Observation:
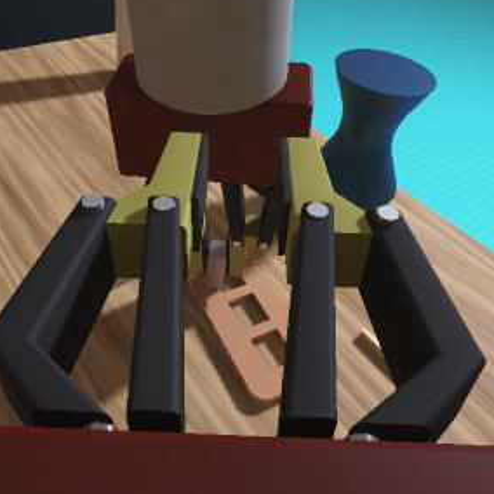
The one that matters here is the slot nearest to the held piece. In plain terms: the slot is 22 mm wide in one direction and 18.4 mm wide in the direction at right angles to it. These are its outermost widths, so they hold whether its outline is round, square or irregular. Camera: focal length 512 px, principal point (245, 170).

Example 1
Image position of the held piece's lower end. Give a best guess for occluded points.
(215, 277)
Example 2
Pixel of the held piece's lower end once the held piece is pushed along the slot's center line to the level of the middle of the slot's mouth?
(214, 279)
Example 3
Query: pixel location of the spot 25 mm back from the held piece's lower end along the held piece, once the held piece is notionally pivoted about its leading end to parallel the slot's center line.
(218, 250)
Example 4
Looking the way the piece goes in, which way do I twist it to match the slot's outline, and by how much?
Counterclockwise, 33°
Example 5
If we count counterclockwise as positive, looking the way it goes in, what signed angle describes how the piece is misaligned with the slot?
-33°
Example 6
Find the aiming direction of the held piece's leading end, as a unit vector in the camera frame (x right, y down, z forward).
[-0.12, 0.79, 0.60]
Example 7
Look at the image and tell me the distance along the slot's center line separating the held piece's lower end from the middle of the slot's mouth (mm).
2.0 mm
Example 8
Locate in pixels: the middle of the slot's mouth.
(227, 276)
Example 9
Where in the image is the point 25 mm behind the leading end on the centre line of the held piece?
(218, 250)
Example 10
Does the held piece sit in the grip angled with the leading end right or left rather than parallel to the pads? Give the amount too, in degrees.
Left, 6 degrees
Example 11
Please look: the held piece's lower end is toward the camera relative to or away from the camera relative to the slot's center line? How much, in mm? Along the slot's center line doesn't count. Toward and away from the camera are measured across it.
Toward, 4.4 mm
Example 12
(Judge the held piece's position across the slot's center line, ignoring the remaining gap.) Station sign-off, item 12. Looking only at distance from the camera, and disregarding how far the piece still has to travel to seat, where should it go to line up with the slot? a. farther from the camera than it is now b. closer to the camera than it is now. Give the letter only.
a
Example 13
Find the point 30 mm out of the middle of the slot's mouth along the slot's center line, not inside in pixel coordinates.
(232, 243)
